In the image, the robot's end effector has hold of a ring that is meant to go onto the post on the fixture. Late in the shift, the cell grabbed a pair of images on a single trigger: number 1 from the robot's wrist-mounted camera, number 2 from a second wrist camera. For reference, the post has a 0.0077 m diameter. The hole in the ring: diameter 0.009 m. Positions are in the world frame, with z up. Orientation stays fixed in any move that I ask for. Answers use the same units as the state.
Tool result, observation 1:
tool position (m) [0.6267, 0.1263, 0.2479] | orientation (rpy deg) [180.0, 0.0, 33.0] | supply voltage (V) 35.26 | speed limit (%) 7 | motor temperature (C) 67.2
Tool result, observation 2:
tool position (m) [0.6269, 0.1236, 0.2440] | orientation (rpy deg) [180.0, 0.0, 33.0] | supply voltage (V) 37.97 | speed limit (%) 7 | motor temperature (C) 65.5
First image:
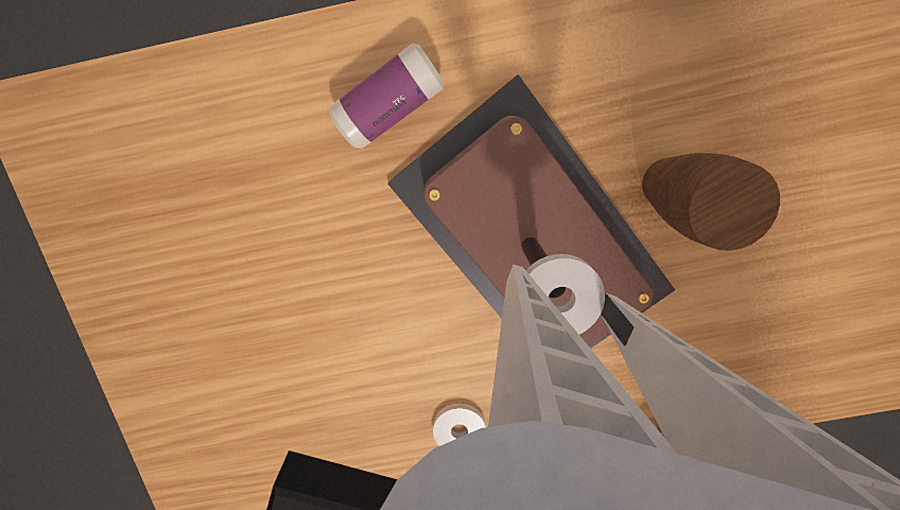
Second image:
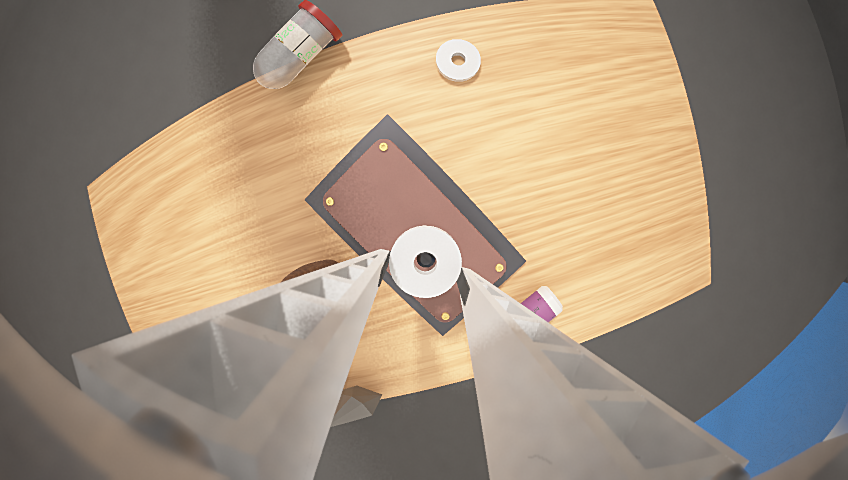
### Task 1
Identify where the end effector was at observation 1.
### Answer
[0.6267, 0.1263, 0.2479]

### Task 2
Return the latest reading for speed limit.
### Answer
7%
